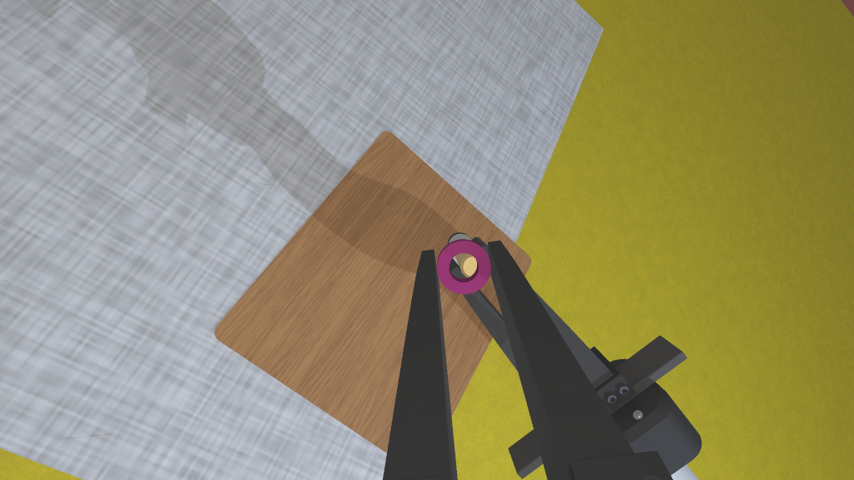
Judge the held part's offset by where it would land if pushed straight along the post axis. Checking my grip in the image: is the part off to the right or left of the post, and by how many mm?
Left, 5 mm
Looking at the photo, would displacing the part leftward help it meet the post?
No
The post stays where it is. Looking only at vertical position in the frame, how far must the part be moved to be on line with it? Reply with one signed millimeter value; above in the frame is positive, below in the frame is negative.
-1 mm
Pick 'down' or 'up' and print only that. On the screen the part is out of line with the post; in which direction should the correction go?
down
